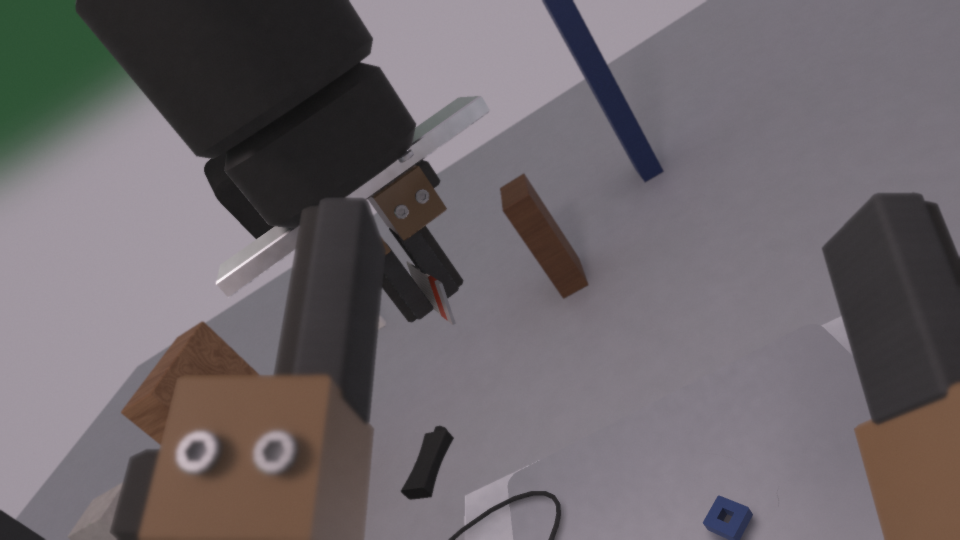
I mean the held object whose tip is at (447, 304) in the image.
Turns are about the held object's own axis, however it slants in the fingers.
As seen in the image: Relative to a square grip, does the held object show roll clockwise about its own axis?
Yes
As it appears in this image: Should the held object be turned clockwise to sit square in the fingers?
No
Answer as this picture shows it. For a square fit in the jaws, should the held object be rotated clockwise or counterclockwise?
Counterclockwise
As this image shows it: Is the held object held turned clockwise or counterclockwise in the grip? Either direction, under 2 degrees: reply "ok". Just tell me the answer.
Clockwise
